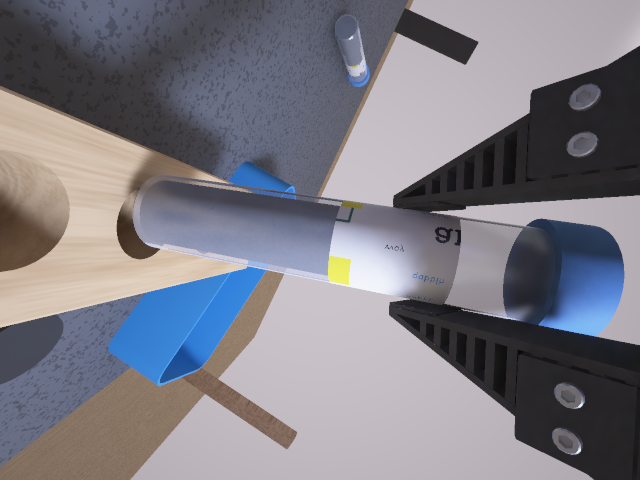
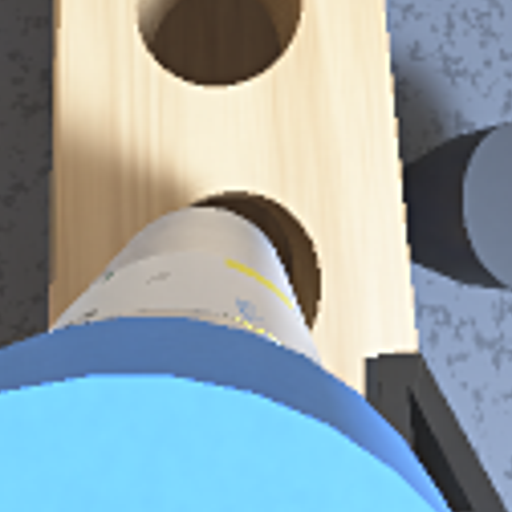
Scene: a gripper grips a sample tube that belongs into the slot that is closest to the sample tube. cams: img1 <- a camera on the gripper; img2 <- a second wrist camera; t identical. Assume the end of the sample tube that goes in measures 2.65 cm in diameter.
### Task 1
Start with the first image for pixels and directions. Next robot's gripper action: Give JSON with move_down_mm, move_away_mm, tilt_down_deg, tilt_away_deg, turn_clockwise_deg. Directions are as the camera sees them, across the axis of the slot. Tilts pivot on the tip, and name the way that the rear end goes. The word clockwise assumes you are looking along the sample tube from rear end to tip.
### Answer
{"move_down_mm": 5.2, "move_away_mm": 1.6, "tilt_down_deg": 1, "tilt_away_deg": 4, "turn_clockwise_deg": 0}
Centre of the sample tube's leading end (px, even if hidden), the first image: (160, 211)
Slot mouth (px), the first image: (147, 223)
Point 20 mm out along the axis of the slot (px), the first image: (197, 233)
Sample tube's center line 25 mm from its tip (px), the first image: (222, 221)
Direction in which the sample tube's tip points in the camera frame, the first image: [-0.97, -0.17, 0.20]
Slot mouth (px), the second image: (231, 288)
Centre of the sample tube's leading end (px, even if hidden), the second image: (195, 304)
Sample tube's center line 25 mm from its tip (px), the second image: (189, 335)
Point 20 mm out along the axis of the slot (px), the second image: (234, 298)
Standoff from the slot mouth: 5.4 mm
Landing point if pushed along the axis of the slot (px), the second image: (196, 302)
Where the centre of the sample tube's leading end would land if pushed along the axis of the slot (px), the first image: (147, 208)
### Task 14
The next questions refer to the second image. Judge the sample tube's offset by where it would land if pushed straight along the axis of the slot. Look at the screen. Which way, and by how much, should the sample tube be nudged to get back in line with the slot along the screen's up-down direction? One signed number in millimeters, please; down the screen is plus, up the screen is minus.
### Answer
-1.8 mm
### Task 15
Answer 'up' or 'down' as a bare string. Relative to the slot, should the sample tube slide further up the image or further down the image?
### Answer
up
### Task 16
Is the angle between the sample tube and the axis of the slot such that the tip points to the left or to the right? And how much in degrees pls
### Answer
1° right
